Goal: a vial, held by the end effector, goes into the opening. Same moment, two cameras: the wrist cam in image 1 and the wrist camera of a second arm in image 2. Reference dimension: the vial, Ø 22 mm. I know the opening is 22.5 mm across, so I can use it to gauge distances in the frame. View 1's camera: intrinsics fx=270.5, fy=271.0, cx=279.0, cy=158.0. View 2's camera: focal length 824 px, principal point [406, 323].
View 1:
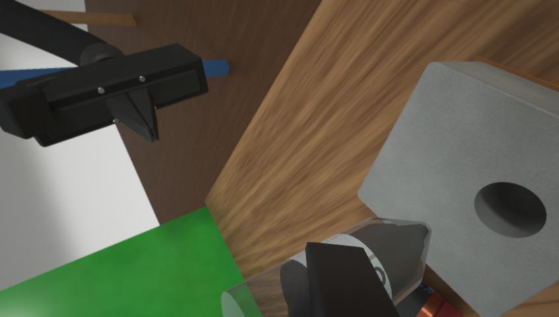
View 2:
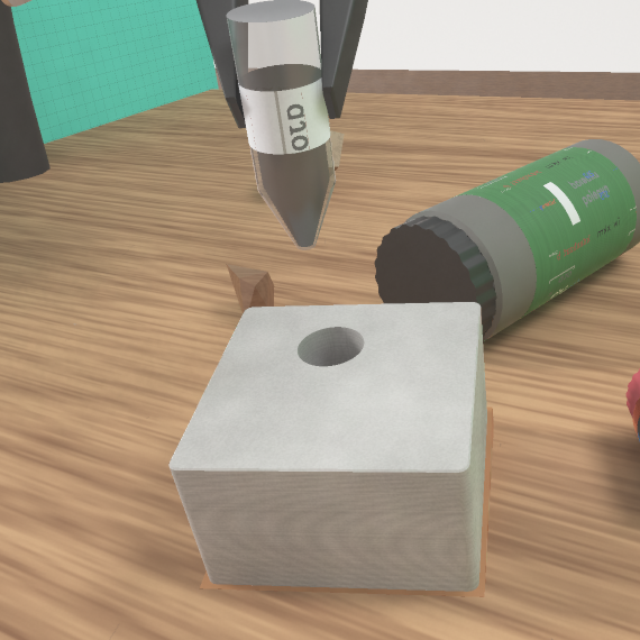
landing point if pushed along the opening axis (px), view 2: [329, 365]
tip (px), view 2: [306, 245]
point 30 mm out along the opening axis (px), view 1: [474, 236]
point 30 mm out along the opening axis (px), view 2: [316, 268]
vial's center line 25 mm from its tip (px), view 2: [294, 166]
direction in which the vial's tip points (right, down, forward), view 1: [0.83, -0.22, 0.52]
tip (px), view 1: [423, 229]
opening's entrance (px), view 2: [330, 346]
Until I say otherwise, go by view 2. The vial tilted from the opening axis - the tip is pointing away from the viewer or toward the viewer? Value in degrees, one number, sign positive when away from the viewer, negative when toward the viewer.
1
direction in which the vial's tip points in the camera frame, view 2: [0.06, 0.82, 0.56]
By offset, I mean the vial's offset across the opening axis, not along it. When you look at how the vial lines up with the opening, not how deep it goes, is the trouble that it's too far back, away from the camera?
No
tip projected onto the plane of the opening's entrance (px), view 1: [478, 194]
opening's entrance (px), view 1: [507, 209]
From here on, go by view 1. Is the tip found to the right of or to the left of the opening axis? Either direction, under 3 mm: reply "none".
left
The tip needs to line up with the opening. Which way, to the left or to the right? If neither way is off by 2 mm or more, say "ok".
right
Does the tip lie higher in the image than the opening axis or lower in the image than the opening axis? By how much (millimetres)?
2.6 mm higher
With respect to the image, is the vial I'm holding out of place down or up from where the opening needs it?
up
